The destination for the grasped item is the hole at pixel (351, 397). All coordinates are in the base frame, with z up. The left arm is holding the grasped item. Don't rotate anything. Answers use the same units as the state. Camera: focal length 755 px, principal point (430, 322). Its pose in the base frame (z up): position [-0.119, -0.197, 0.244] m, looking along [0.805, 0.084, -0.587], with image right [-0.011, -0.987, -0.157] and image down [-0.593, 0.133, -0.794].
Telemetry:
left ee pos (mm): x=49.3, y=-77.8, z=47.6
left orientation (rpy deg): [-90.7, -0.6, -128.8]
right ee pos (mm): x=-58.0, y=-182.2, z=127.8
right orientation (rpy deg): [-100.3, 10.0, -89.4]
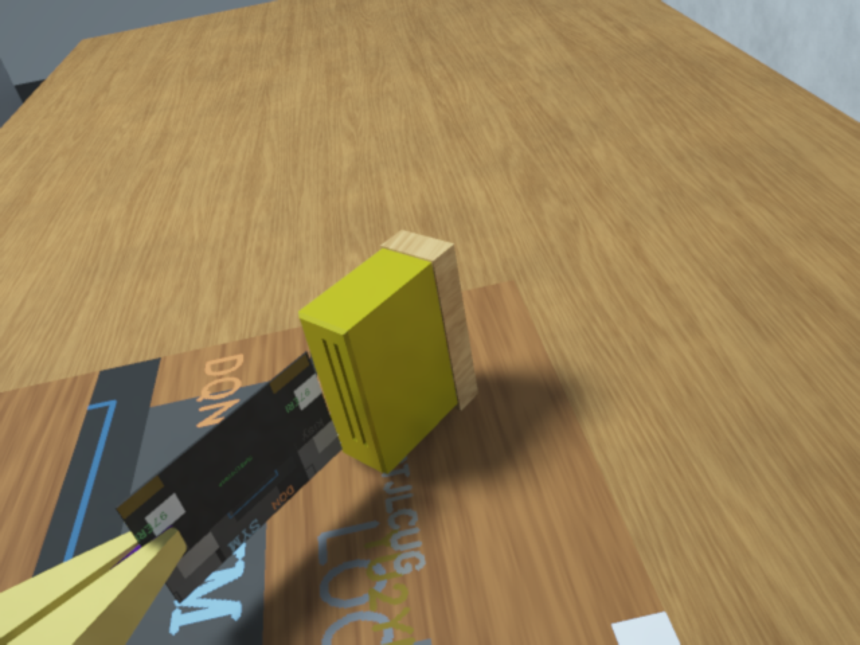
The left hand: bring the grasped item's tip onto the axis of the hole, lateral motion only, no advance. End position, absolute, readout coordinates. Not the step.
x=44.7, y=-83.5, z=47.4
